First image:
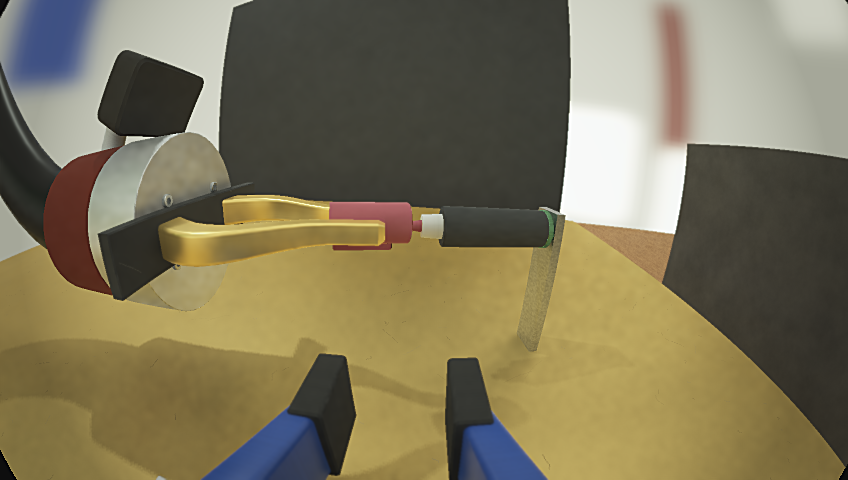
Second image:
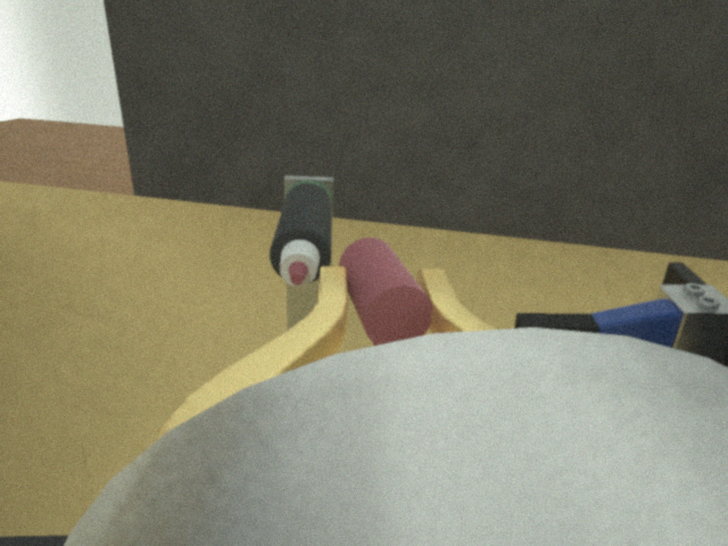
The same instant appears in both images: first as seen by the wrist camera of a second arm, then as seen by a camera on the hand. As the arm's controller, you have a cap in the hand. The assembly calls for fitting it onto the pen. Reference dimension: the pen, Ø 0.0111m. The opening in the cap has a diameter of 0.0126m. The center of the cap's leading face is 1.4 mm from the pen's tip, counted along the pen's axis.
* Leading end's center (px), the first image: [407, 223]
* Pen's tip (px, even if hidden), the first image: [408, 225]
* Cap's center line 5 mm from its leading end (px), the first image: [394, 223]
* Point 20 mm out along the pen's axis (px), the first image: [362, 224]
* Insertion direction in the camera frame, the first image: [0.99, 0.02, 0.13]
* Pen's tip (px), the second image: [296, 279]
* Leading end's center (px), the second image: [367, 264]
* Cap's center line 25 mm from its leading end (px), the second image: [394, 310]
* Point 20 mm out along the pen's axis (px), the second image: [290, 318]
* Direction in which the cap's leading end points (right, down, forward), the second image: [-0.23, -0.41, 0.88]
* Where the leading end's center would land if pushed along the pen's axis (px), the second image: [366, 261]
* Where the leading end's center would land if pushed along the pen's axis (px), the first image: [411, 223]
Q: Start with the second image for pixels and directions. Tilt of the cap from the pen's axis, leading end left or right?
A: Left
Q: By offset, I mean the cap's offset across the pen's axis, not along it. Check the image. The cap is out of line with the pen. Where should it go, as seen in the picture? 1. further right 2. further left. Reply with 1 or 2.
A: 2
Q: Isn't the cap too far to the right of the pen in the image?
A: Yes
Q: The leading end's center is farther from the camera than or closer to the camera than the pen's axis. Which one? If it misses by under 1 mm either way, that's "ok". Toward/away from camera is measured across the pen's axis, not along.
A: Closer
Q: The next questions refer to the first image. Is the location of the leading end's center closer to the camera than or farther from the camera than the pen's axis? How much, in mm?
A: Closer, 19.1 mm
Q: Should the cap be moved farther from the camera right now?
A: Yes
